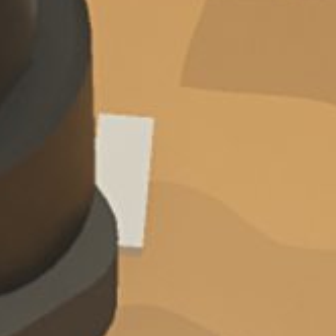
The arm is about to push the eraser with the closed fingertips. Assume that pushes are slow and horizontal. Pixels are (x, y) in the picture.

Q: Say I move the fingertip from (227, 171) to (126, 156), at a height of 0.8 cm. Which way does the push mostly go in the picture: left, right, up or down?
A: left

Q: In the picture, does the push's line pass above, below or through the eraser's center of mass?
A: Above it

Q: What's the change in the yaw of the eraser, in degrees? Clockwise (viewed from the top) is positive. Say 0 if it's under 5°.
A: -23
